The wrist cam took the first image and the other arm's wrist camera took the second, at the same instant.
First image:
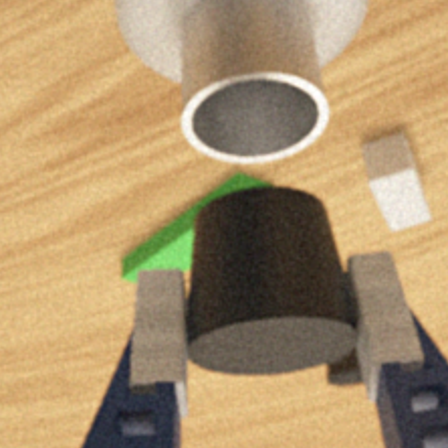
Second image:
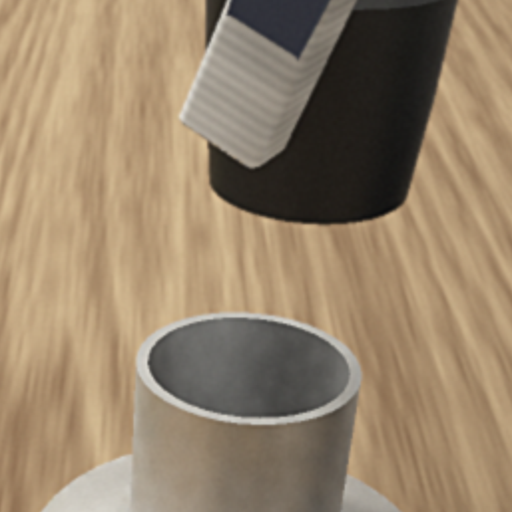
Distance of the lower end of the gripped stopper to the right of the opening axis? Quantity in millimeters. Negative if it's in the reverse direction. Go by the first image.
-1.0
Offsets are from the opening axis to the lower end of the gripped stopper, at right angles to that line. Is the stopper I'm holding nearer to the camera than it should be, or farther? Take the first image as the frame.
It's nearer than it should be.
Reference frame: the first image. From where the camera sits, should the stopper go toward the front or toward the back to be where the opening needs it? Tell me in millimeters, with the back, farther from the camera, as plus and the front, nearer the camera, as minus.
+5.5 mm
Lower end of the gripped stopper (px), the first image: (260, 221)
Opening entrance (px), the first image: (255, 120)
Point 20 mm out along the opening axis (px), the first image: (263, 196)
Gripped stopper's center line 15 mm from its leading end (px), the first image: (267, 290)
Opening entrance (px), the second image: (248, 364)
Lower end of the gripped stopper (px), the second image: (307, 183)
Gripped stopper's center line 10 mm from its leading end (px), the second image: (316, 110)
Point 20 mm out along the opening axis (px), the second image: (260, 238)
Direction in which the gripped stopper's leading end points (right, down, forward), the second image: [-0.02, 0.81, 0.58]
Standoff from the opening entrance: 28.8 mm
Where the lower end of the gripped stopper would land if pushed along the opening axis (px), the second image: (285, 371)
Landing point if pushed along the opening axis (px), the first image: (249, 106)
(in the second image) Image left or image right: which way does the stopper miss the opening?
Image right
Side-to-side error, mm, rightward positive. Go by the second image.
5.5 mm
